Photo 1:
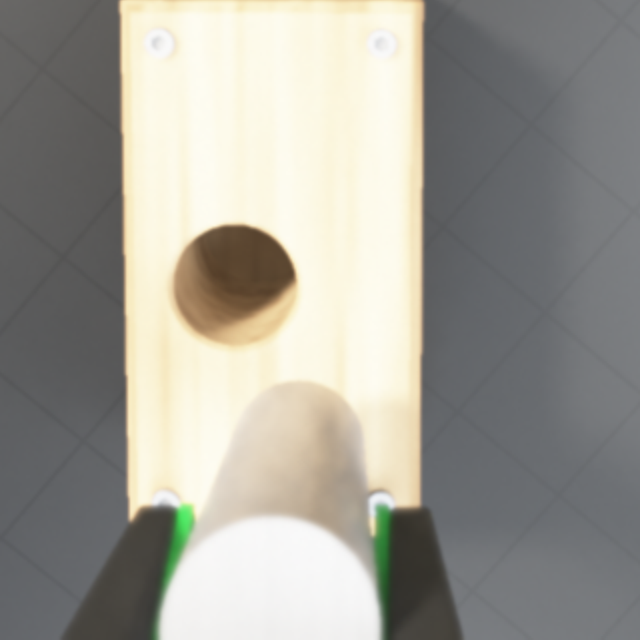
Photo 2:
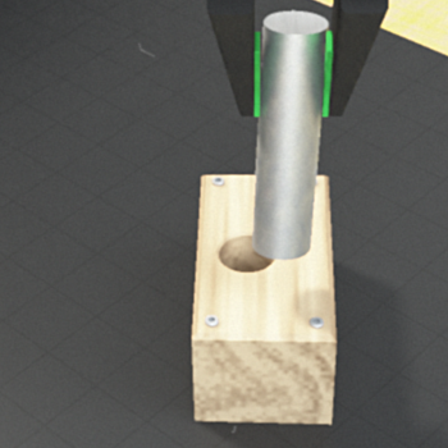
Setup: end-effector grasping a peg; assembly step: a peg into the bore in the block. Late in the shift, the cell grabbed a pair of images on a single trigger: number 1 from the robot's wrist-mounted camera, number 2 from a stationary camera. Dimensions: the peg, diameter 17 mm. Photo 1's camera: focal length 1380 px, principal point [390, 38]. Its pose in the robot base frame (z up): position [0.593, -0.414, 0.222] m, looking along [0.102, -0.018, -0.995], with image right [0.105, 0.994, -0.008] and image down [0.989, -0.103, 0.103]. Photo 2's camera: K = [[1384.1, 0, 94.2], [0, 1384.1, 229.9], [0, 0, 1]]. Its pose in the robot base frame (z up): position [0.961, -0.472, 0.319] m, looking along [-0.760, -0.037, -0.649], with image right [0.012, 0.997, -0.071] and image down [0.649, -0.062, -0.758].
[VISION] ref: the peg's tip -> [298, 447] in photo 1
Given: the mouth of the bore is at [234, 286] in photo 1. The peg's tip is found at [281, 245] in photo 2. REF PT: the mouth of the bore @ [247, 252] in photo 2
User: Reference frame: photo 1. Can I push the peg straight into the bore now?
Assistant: No. Tilt the peg's tail end 11° farther from the camera, pivoting on its tip. Move the peg 14.0 mm left and 12.6 mm closer to the camera. Then push it straight in.
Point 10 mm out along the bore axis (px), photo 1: [225, 307]
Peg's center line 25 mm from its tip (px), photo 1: [291, 495]
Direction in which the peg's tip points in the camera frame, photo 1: [-0.03, 0.09, 1.00]
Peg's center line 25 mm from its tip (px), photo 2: [286, 167]
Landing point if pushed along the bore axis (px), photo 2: [280, 288]
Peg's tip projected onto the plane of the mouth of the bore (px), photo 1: [307, 398]
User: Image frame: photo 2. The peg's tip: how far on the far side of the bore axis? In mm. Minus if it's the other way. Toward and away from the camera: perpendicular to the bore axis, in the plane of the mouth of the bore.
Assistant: -15.9
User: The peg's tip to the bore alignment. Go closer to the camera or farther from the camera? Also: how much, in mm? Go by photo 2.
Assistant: 15.9 mm farther
